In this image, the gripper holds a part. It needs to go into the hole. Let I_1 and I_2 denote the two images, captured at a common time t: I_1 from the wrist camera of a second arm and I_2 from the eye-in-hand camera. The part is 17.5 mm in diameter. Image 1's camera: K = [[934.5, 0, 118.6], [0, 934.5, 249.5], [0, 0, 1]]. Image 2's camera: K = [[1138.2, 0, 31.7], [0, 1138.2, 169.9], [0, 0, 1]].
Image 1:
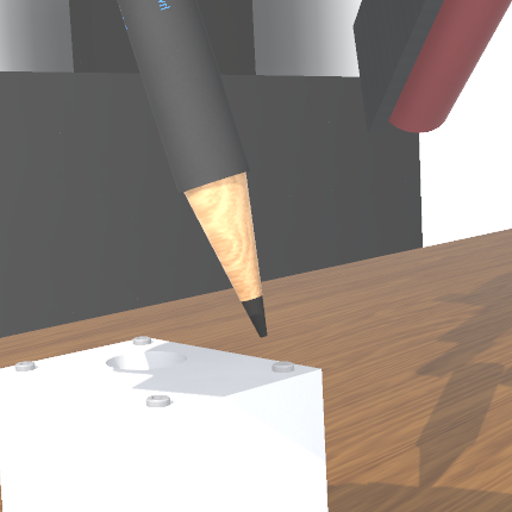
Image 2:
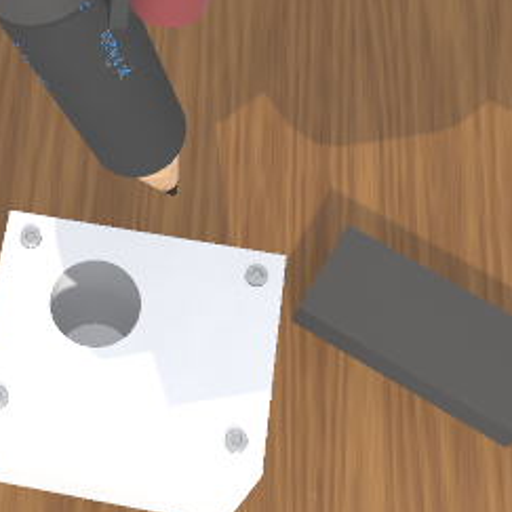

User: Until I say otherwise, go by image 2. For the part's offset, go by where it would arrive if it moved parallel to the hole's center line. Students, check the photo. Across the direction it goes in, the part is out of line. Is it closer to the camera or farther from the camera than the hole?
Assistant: Farther
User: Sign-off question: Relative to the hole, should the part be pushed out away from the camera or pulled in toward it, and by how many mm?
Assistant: In toward the camera, 25.0 mm
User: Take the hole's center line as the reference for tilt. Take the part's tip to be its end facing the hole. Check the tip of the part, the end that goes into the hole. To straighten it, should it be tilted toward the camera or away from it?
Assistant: Toward the camera
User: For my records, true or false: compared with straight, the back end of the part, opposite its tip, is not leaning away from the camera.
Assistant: True
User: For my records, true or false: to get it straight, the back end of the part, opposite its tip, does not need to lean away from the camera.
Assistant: False
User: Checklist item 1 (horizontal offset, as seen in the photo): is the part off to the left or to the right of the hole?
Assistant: Right
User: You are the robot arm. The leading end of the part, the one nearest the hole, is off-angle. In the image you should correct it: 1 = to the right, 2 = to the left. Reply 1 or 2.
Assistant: 2
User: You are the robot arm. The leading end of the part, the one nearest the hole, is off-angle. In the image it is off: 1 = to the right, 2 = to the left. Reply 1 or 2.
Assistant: 1
